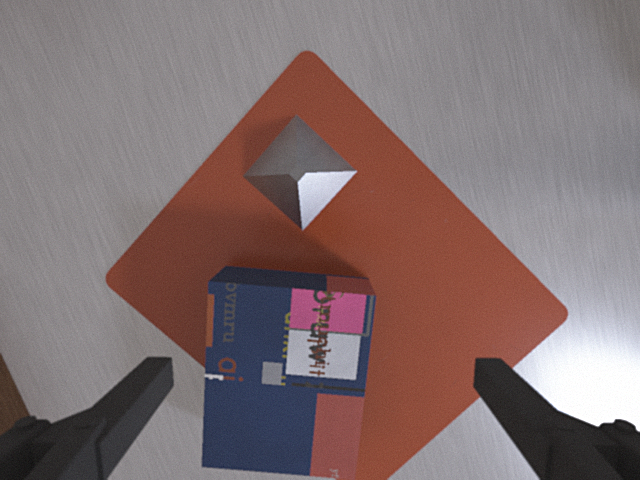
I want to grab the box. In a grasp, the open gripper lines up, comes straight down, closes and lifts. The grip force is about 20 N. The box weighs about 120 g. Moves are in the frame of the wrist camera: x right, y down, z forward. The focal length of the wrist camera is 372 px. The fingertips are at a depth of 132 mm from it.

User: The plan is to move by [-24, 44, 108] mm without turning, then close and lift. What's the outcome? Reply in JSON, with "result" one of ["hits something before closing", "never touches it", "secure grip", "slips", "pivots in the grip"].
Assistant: {"result": "secure grip"}

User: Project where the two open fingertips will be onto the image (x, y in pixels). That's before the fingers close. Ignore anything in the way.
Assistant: [202, 380] and [367, 380]

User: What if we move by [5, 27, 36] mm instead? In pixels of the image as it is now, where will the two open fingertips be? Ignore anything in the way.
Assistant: [215, 403] and [452, 404]

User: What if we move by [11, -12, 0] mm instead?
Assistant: [202, 337] and [503, 338]

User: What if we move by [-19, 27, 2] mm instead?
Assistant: [122, 444] and [417, 445]

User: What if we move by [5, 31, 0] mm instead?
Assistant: [186, 457] and [486, 459]

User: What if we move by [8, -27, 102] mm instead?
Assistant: [249, 272] and [419, 272]

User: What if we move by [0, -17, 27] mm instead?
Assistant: [197, 310] and [446, 310]

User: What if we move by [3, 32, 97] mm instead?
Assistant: [240, 368] and [414, 369]
